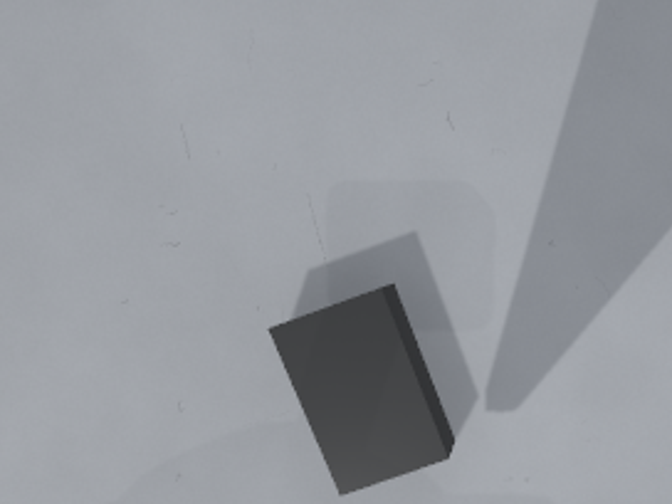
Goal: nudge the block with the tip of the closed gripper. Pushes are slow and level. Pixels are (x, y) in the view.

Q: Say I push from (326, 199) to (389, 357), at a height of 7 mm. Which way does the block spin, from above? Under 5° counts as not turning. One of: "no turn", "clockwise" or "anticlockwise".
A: clockwise
